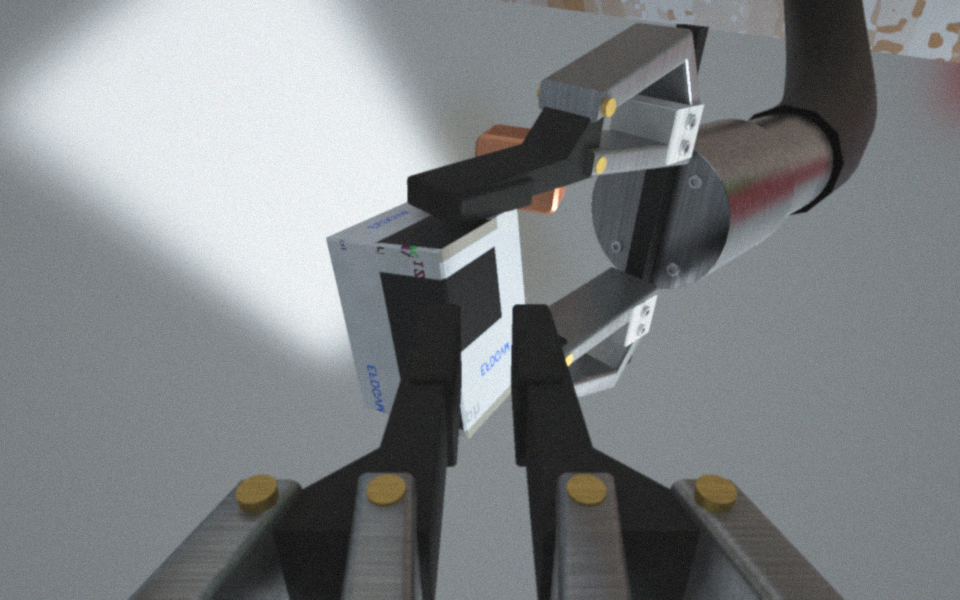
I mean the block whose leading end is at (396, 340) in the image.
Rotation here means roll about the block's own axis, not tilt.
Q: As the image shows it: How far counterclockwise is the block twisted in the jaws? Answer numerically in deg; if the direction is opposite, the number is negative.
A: +11
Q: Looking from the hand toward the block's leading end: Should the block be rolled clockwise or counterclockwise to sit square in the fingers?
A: counterclockwise
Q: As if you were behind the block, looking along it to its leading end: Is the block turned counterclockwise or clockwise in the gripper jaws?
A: clockwise
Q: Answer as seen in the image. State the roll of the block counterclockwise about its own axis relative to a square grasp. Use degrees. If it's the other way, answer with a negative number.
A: +11
